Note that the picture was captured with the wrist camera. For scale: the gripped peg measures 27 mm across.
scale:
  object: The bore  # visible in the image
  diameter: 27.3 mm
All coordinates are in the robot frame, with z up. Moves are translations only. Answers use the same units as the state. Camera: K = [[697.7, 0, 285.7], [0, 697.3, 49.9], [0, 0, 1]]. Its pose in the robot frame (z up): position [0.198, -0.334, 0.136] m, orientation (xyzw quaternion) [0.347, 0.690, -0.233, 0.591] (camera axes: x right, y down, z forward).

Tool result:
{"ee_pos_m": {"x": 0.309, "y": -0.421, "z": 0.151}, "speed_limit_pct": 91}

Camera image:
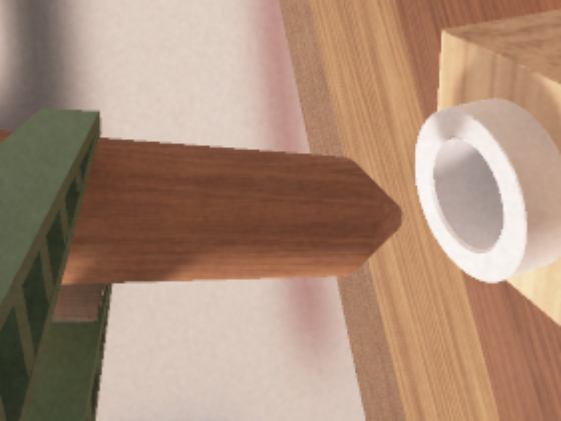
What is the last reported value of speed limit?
91%
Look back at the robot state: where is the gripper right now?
{"x": 0.309, "y": -0.421, "z": 0.151}
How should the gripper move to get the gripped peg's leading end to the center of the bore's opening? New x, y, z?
{"x": 0.305, "y": -0.422, "z": 0.133}
